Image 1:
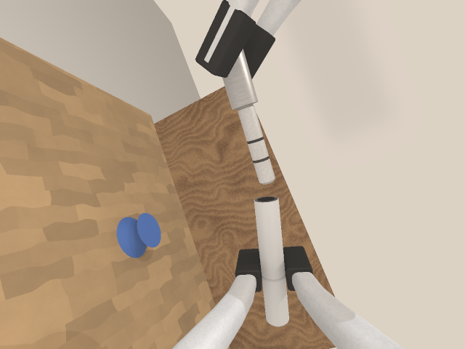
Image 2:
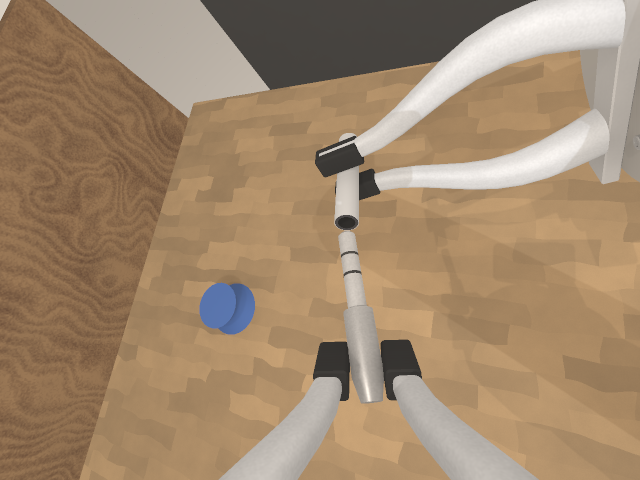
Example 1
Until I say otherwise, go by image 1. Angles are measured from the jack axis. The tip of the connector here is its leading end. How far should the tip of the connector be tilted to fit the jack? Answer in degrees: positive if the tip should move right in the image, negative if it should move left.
-11°
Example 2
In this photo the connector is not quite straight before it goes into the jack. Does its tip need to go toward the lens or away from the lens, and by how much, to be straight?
Toward the lens, 5°
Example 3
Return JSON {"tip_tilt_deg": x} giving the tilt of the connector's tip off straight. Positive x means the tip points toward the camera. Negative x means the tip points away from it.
{"tip_tilt_deg": -5}
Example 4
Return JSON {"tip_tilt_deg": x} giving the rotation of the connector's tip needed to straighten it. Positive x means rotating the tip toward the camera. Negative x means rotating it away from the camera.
{"tip_tilt_deg": 5}
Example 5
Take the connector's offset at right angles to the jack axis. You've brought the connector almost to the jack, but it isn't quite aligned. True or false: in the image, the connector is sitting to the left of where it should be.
False
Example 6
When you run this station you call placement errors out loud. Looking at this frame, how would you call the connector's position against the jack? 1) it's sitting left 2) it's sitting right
2
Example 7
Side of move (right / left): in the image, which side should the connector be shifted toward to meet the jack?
Left
